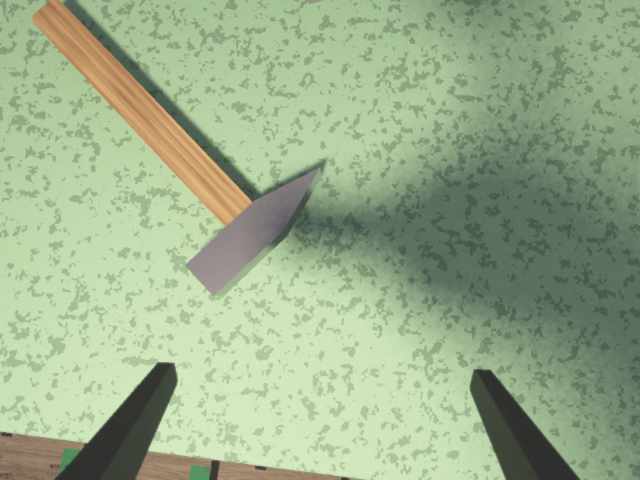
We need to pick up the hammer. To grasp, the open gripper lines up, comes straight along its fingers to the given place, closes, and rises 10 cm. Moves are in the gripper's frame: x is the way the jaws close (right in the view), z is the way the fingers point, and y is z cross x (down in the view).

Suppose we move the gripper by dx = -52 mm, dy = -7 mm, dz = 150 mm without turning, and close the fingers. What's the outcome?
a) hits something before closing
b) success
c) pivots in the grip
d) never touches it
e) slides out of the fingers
e

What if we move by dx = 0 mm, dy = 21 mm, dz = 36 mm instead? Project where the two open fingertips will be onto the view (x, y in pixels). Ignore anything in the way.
(213, 348) and (434, 353)

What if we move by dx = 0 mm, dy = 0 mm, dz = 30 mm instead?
(203, 318) and (445, 323)
